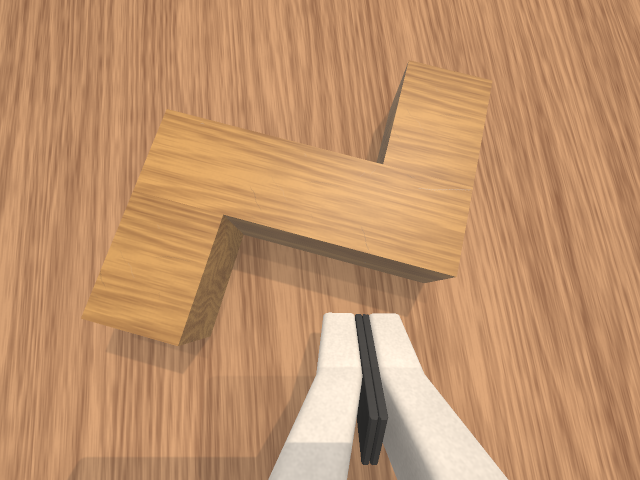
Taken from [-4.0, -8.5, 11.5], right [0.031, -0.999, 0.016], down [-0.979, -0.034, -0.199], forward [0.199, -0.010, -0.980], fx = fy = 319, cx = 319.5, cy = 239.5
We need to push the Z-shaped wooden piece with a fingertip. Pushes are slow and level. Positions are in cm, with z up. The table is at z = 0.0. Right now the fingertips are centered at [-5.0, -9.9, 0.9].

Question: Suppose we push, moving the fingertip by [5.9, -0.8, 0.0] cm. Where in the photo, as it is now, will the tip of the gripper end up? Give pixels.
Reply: [382, 165]

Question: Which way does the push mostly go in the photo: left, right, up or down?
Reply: up

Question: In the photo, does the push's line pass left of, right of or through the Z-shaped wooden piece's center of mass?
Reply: Right of it

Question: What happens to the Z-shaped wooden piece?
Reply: It slides, and turns counterclockwise by about 35° (seen from above).

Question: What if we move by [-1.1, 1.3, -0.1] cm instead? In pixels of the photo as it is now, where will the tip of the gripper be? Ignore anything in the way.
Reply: [316, 371]

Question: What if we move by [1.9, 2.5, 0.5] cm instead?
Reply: [283, 272]

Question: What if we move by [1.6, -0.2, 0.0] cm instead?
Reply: [366, 288]

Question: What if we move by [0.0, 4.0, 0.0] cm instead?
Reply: [234, 333]

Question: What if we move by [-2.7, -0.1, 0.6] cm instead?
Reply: [365, 435]
